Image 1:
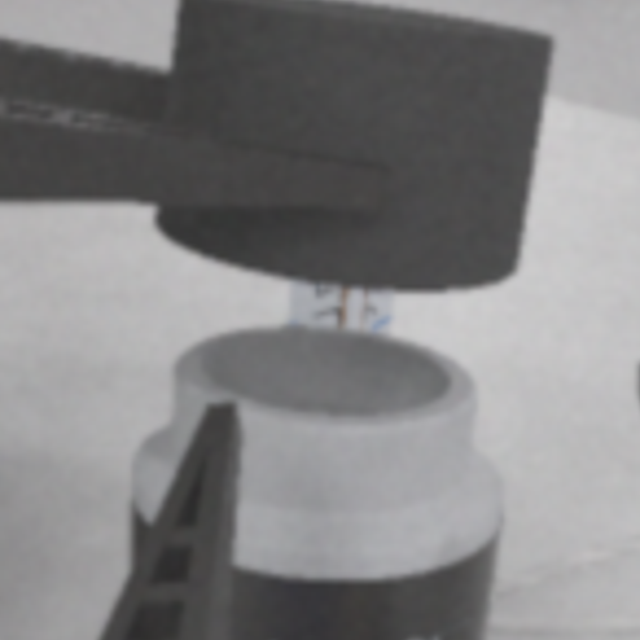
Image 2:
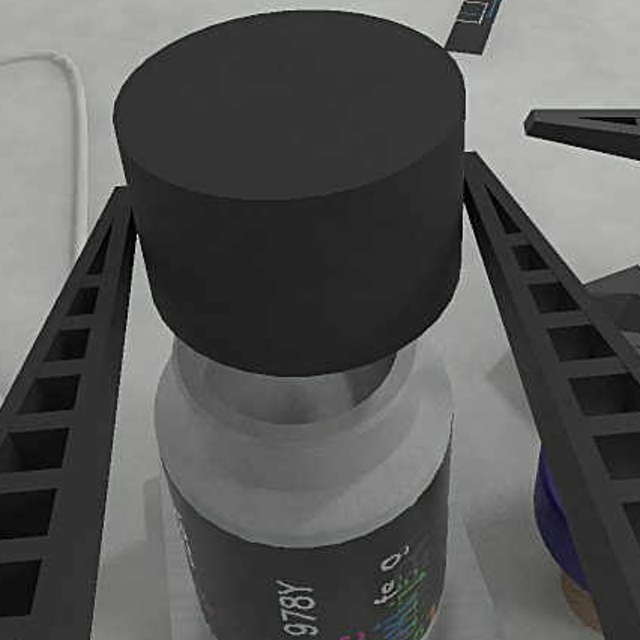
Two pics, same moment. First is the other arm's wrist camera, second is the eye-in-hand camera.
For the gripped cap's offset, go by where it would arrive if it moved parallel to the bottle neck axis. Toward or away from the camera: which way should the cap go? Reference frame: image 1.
Away from the camera

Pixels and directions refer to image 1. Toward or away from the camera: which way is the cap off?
Toward the camera

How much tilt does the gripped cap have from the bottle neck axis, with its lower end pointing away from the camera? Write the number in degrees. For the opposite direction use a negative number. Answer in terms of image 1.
-1

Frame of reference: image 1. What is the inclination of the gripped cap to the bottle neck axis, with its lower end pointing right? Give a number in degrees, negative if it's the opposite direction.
-3
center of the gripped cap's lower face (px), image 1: (336, 240)
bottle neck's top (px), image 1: (327, 370)
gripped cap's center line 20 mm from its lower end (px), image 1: (356, 90)
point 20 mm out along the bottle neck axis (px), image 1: (338, 228)
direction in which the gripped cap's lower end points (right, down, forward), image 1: [-0.14, 0.96, 0.23]
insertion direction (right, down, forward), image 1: [-0.10, 0.96, 0.25]
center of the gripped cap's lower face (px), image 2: (303, 254)
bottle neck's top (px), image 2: (295, 335)
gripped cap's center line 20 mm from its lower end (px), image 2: (293, 150)
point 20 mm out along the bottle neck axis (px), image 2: (286, 249)
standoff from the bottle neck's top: 19 mm
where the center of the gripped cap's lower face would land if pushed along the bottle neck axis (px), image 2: (311, 335)
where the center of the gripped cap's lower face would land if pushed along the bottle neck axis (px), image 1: (325, 376)

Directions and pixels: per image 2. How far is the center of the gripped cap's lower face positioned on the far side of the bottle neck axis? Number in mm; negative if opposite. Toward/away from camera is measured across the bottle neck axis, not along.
0
